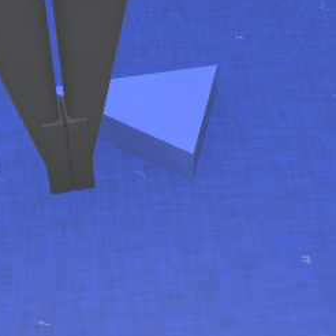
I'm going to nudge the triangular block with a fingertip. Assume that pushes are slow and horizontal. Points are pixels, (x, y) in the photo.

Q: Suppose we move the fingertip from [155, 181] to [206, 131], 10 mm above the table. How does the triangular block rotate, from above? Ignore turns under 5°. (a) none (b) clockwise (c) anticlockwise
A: c
